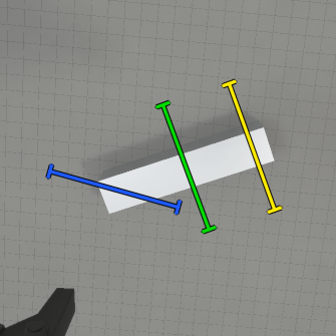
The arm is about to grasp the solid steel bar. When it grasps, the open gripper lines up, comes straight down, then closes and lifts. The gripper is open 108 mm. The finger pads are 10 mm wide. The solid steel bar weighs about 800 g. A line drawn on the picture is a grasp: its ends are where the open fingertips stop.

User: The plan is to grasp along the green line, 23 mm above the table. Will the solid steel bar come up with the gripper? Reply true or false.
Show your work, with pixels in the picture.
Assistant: Open fingertips: (162, 104) and (209, 229)
Way in: clear.
The fingers overlap it by 5 mm from their tips.
Width at the pads: 27 mm
Once gripped, the pads press on it head-on.
Weight: about 800 g
Center of mass: (185, 165), 2 mm horizontally from the middle of where it's gripped
The pads can hold that.
Answer: true
